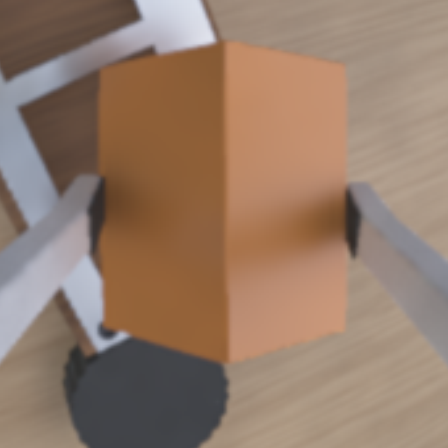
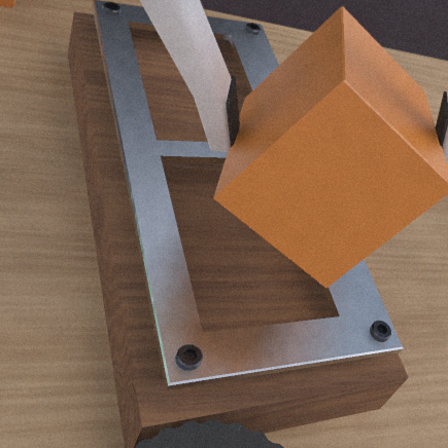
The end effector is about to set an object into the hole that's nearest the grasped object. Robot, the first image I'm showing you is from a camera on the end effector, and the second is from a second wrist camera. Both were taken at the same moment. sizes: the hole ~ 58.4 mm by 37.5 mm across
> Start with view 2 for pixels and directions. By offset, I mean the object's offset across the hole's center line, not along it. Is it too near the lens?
No

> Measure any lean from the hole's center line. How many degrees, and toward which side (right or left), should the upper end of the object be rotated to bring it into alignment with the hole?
21.1° to the left

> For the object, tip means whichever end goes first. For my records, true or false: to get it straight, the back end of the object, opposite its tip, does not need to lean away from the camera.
True

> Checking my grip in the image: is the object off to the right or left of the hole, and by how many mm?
Right, 2.6 mm

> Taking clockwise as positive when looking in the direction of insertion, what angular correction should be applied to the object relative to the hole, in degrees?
-28.7°

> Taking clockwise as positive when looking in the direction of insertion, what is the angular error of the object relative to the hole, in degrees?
28.7°

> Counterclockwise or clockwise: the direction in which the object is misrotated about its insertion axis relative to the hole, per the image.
clockwise

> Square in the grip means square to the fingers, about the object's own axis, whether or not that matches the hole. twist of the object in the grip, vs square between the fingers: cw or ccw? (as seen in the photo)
ccw
